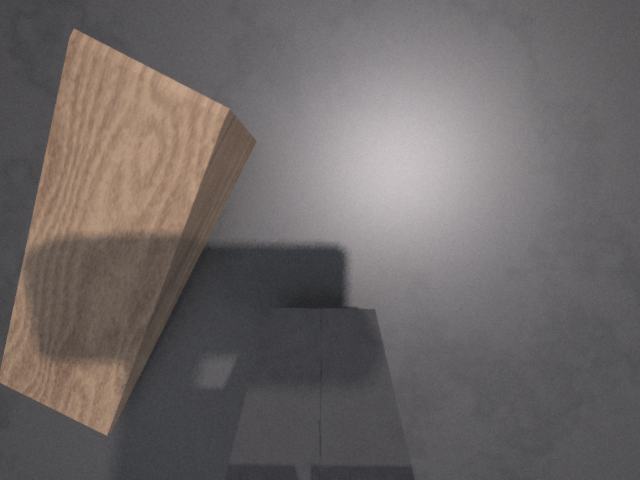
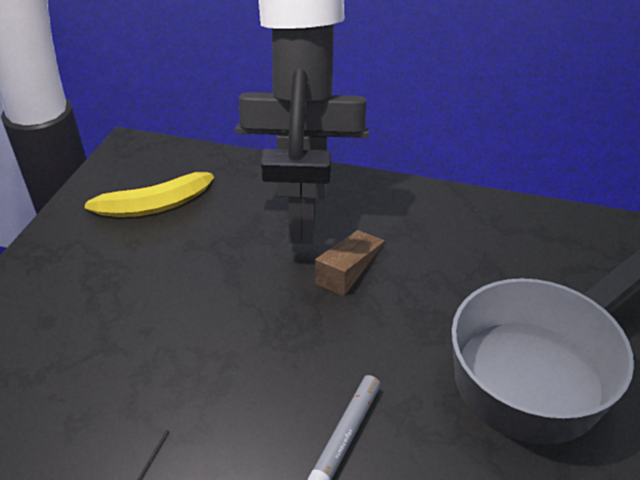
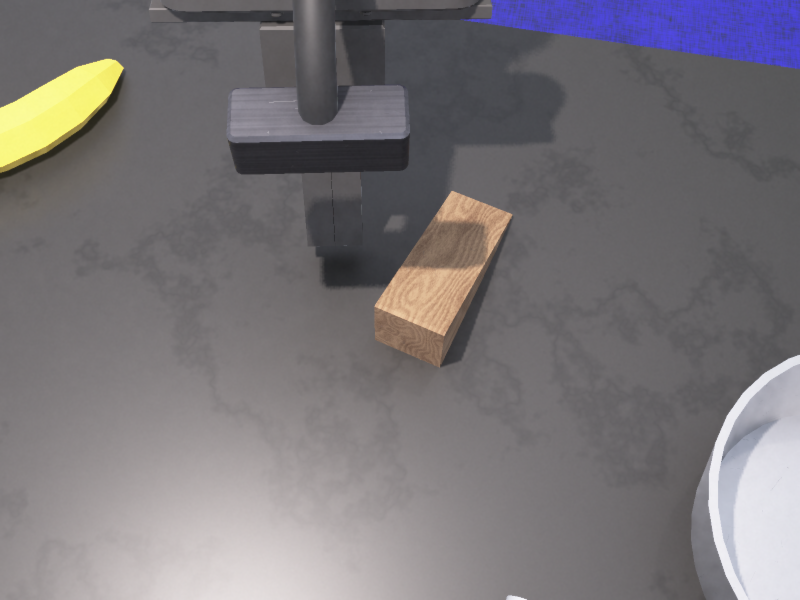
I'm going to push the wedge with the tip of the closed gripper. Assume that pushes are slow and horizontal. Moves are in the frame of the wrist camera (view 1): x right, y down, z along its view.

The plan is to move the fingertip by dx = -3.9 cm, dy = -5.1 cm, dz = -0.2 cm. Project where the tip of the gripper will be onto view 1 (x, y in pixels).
[161, 122]

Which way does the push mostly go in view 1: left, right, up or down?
up

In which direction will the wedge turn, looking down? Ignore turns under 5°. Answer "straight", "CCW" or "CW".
CCW
